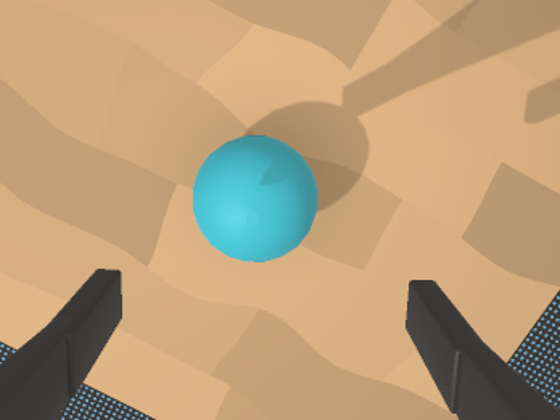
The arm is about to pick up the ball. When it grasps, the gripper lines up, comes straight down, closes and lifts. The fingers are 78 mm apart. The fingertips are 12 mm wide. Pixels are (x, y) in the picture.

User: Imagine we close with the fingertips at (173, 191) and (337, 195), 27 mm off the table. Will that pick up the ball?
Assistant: Yes.
